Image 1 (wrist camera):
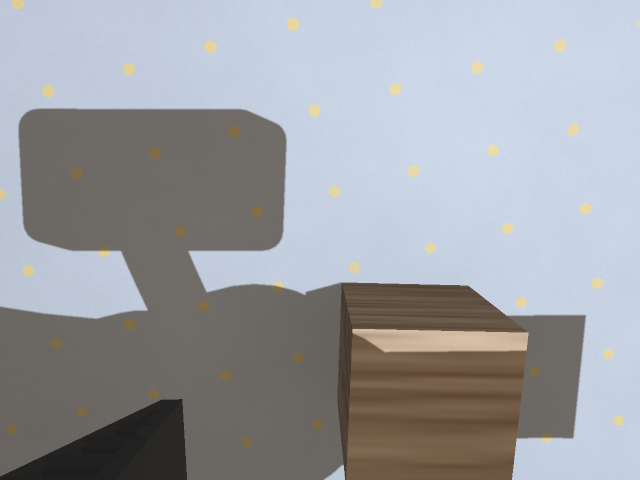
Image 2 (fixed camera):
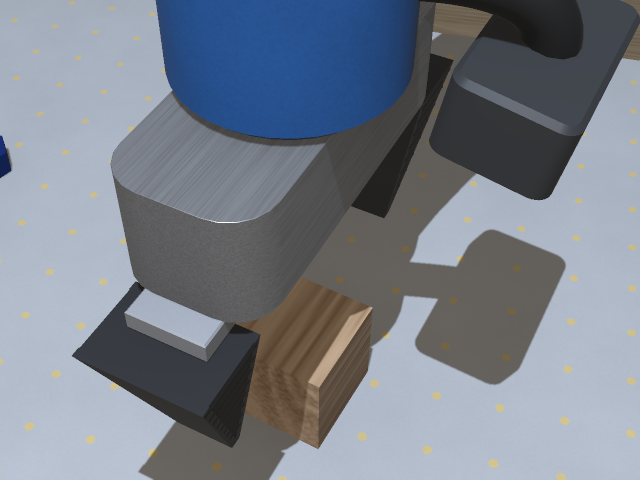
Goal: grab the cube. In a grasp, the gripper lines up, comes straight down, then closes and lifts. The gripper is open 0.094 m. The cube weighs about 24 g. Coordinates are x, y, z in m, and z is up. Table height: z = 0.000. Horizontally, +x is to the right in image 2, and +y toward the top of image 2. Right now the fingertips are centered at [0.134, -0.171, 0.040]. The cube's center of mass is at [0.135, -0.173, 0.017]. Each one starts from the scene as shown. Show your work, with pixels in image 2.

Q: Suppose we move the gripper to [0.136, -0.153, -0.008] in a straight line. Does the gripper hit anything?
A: Path of the gripper's tip: [294, 306] to [302, 355]
Height above the table: 0.040 m to -0.008 m
After 0.043 m, a finger hits the table at [250, 472].
Answer: Yes.

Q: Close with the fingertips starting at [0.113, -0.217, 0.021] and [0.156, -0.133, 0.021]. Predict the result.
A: Open fingertips: [218, 473] and [361, 257]
Their height above the table: 0.021 m
Way in: clear.
The fingers overlap it by 0.013 m from their tips.
Width at the pads: 0.034 m
Once gripped, the pads press on it head-on.
Weight: about 24 g
Center of mass: [298, 357], 0.001 m horizontally from the middle of where it's gripped
The pads can hold that.
Answer: It's held firmly, and lifts cleanly.
